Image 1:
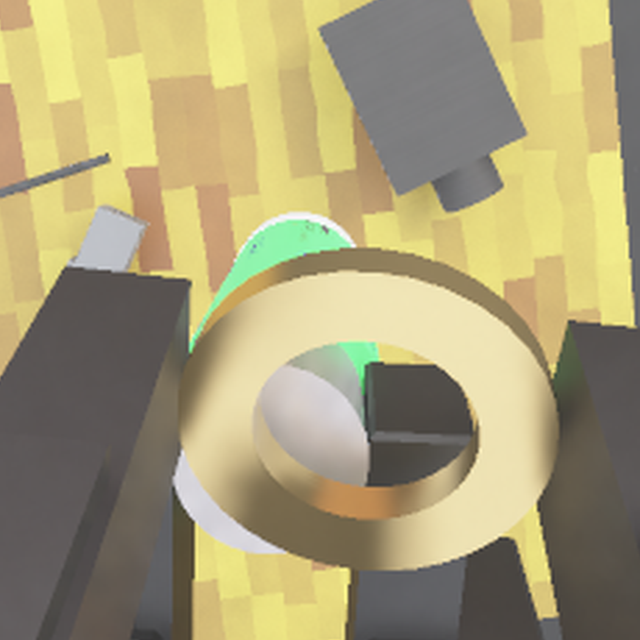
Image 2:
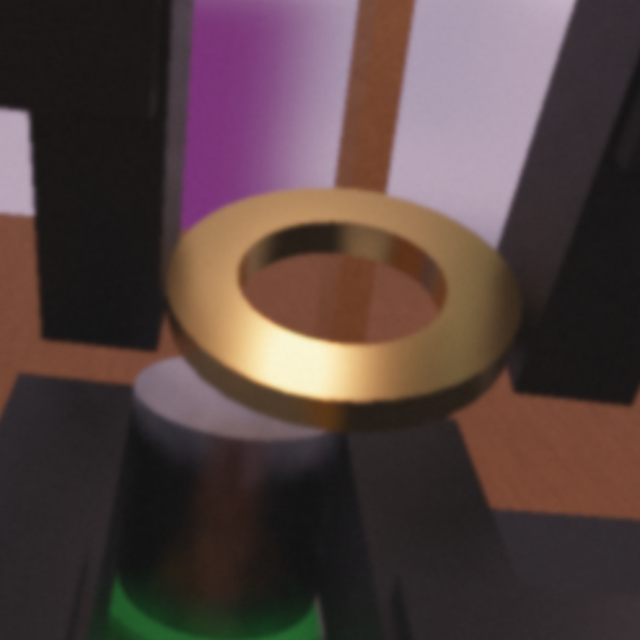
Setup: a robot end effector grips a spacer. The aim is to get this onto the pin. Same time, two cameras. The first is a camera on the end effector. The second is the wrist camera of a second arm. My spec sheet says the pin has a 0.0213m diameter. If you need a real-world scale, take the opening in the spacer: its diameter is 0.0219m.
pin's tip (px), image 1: (270, 460)
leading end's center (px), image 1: (368, 405)
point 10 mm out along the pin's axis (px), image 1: (264, 498)
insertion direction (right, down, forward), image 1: [-0.03, -0.13, 0.99]
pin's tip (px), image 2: (241, 392)
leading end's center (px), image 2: (337, 311)
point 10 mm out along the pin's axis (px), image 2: (253, 297)
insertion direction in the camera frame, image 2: [-0.11, 0.95, 0.29]
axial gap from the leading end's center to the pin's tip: 6.9 mm
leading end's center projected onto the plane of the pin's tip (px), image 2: (327, 371)
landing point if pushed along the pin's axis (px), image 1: (365, 384)

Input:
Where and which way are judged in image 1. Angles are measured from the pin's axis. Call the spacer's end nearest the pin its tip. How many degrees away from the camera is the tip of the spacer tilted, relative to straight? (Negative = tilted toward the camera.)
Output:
-21°

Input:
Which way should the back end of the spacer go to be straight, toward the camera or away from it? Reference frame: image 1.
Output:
Toward the camera, by 21°.

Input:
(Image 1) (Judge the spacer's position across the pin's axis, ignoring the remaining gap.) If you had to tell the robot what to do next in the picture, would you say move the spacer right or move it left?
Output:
I'd say move it left.

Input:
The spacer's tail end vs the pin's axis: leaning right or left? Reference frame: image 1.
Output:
left

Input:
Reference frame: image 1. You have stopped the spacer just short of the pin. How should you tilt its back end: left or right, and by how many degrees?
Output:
Right, 6°

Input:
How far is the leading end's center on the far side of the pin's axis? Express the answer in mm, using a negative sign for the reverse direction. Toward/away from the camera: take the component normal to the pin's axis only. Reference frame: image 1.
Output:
-8.7

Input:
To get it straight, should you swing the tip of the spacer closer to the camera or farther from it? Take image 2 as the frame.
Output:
closer

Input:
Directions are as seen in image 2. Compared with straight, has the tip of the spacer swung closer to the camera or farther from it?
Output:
farther
